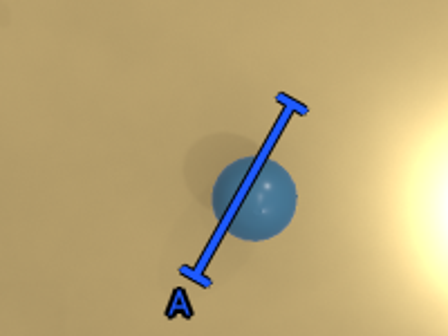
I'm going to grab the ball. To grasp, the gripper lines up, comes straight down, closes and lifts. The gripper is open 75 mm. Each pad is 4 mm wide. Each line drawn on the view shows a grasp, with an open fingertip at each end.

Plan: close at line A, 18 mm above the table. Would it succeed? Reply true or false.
true
